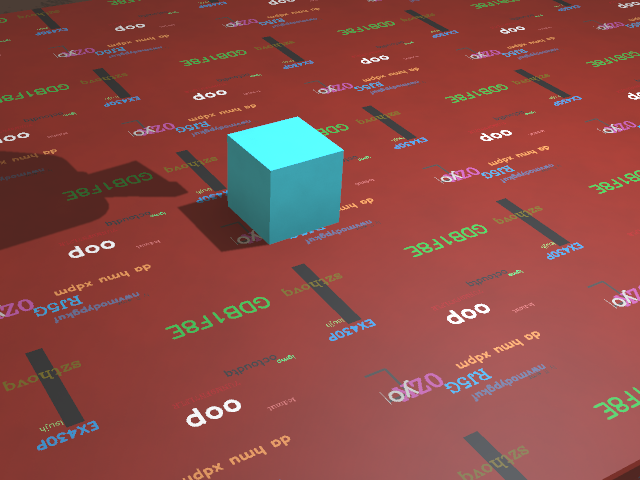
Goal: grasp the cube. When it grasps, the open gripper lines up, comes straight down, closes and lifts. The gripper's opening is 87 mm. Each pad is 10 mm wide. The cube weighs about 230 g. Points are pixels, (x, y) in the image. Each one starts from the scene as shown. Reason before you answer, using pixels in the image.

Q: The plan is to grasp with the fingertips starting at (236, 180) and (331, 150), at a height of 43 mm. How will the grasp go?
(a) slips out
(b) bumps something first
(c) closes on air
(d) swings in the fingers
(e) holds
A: Way in: clear.
The fingers overlap it by 20 mm from their tips.
Width at the pads: 63 mm
Once gripped, the pads press on it head-on.
Weight: about 230 g
Center of mass: (283, 178), 1 mm horizontally from the middle of where it's gripped
The pads can hold that.
Answer: e

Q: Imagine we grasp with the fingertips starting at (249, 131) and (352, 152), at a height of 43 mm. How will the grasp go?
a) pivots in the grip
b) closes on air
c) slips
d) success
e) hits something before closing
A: Way in: clear.
The fingers overlap it by 20 mm from their tips.
They meet a corner or a slope.
That's too steep for friction to hold.
Answer: c

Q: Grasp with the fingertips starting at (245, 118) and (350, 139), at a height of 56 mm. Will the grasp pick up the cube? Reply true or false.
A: Way in: clear.
The fingers overlap it by 7 mm from their tips.
They meet a corner or a slope.
That's too steep for friction to hold.
Answer: false
